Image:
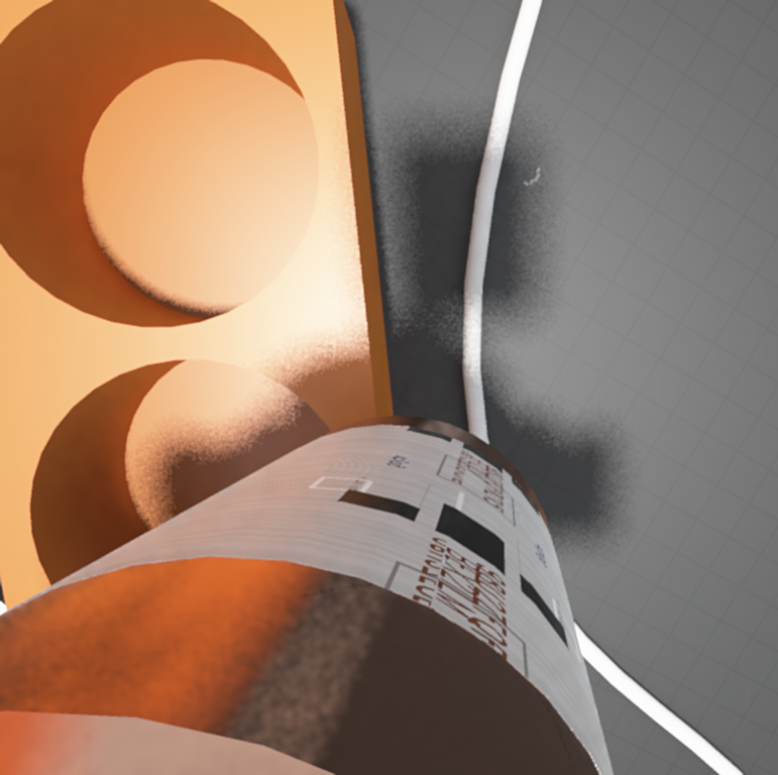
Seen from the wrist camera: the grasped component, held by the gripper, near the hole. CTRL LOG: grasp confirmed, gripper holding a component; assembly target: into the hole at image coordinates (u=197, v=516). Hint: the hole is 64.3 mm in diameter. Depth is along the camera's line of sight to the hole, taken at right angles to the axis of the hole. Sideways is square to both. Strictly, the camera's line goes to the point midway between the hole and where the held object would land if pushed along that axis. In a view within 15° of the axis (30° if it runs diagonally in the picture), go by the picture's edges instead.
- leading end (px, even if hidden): (401, 566)
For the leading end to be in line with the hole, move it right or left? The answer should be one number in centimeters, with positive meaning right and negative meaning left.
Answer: -3.93
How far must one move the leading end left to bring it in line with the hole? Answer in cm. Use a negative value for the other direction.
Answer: +3.93
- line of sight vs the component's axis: 19°
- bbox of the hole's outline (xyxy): [30, 359, 357, 665]
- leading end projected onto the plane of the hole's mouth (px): (404, 540)
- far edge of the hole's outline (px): (123, 648)
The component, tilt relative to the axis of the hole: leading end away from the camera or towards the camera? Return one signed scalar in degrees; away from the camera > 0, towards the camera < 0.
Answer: 0
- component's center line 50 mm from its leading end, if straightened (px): (382, 712)
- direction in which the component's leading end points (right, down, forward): [-0.02, -0.07, 1.00]
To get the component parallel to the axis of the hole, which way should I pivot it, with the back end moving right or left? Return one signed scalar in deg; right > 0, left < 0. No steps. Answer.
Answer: +6
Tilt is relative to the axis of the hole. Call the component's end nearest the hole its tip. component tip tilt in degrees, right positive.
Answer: 6
